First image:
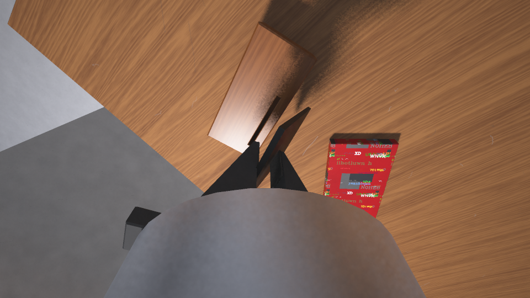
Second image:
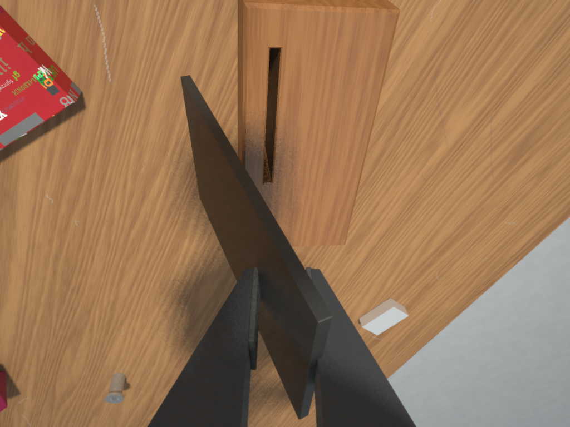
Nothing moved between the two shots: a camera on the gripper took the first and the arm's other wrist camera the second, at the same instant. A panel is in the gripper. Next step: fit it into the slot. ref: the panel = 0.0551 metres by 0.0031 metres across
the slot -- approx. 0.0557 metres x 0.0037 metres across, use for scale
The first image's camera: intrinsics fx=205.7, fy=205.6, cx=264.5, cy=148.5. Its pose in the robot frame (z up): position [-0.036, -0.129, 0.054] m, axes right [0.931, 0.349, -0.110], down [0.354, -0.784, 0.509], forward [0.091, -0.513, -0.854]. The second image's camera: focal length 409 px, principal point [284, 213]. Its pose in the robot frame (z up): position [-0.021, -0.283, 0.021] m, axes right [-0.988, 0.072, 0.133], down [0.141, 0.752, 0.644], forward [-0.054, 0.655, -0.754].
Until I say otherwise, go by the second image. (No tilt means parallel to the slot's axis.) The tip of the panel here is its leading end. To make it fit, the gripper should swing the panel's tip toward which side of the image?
Right

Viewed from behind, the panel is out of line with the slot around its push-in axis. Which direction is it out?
Counterclockwise

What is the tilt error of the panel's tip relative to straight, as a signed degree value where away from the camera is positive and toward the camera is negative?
-7°

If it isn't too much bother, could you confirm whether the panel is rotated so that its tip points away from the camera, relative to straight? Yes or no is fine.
No

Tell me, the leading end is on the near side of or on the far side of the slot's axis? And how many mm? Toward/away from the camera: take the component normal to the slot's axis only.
far side, 4.8 mm

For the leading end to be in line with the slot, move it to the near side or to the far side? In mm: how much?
near side, 4.8 mm

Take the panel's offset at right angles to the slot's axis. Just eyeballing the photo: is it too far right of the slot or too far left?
It's too far left.

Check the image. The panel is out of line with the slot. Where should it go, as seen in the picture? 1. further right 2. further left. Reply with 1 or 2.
1

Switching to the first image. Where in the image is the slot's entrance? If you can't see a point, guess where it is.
[263, 123]

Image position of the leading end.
[293, 134]

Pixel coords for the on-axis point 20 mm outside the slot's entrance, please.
[260, 132]

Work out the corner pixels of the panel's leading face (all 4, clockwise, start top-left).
[308, 106], [311, 108], [280, 158], [277, 157]

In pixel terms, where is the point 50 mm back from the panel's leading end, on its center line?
[279, 149]

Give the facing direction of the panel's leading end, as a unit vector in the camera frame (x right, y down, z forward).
[0.32, -0.28, 0.90]

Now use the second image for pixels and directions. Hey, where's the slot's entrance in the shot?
[271, 123]

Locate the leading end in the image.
[195, 144]

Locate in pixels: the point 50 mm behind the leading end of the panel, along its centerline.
[242, 239]

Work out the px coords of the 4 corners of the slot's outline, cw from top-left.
[269, 48], [280, 49], [271, 183], [263, 183]

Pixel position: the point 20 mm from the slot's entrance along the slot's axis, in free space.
[277, 151]

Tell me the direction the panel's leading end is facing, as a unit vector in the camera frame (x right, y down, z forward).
[-0.42, -0.67, 0.61]

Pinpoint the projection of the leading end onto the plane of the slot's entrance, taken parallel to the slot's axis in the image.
[195, 139]

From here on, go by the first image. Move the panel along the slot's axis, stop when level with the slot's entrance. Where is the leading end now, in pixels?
[293, 132]
